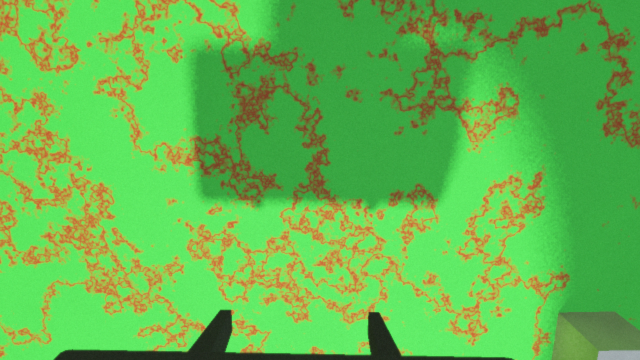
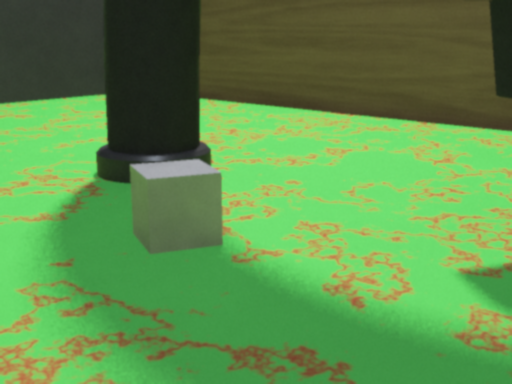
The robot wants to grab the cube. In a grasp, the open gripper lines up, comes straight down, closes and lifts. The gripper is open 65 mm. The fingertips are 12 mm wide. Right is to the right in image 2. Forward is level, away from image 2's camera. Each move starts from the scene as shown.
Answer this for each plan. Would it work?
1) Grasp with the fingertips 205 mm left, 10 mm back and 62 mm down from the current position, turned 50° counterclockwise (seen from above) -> Yes
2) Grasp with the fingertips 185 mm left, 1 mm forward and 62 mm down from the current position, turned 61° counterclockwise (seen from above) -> No
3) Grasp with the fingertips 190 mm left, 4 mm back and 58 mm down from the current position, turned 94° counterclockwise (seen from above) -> Yes
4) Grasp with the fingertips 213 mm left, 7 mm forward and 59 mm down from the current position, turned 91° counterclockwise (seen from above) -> No
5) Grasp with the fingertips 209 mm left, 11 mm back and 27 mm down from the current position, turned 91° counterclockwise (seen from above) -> No
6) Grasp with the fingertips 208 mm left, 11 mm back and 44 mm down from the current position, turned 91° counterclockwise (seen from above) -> Yes
